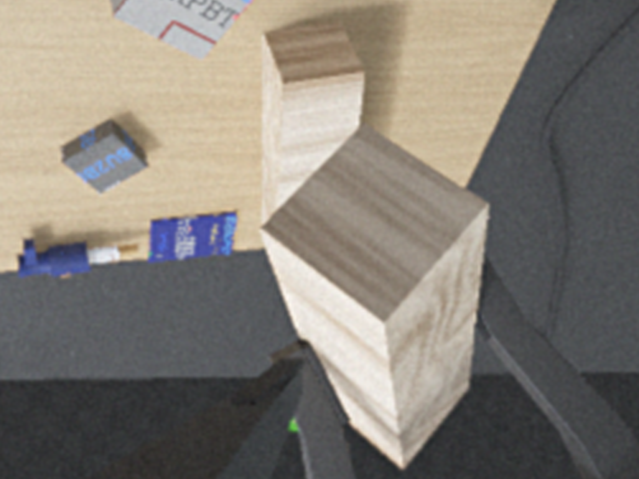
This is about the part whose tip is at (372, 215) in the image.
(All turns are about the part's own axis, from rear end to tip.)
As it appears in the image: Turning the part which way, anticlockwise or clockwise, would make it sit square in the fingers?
clockwise

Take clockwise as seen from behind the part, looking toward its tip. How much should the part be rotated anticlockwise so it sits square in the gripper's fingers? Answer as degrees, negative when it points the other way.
20

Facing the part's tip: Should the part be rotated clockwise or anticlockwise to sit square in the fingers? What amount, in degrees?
clockwise, 20°

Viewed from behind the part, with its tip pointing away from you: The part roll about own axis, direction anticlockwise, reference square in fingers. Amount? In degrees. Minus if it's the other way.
-20
